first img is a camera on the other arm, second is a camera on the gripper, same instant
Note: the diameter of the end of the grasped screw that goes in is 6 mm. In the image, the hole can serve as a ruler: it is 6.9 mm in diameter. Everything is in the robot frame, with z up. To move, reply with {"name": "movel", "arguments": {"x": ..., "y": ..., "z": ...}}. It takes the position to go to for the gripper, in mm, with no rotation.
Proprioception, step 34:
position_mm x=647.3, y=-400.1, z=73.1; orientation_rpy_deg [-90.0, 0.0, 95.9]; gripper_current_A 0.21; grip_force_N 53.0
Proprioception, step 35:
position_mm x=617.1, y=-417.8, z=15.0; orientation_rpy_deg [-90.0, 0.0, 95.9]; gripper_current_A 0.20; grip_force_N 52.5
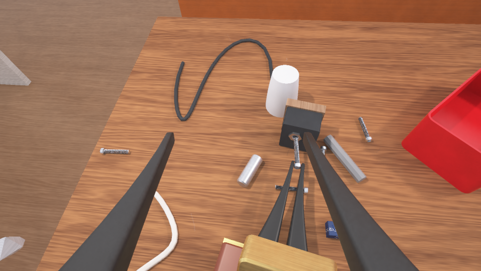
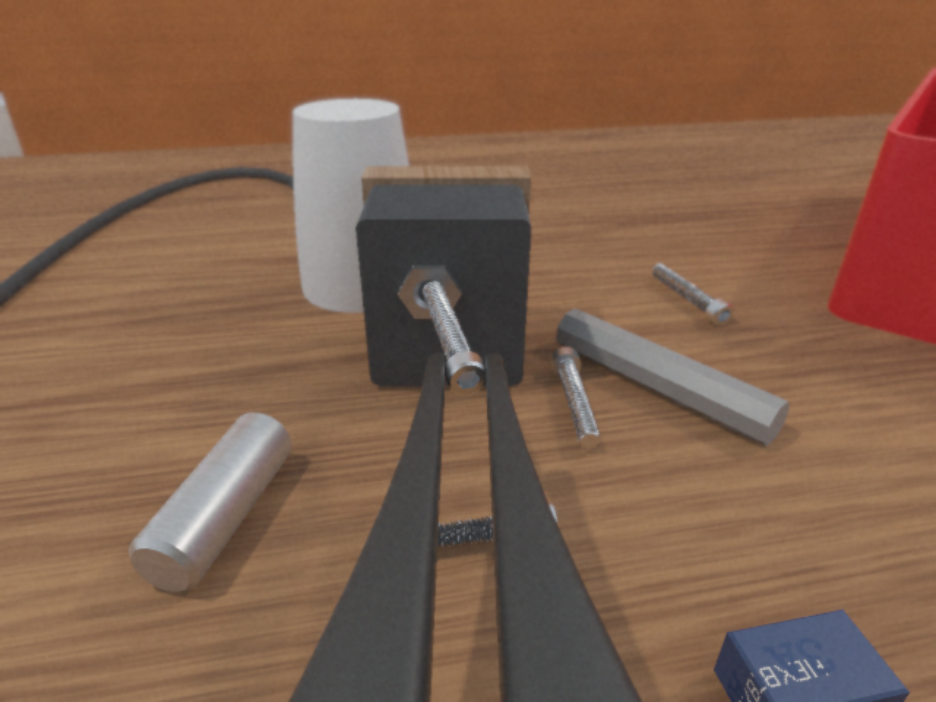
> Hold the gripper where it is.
{"name": "movel", "arguments": {"x": 617.1, "y": -417.8, "z": 15.0}}
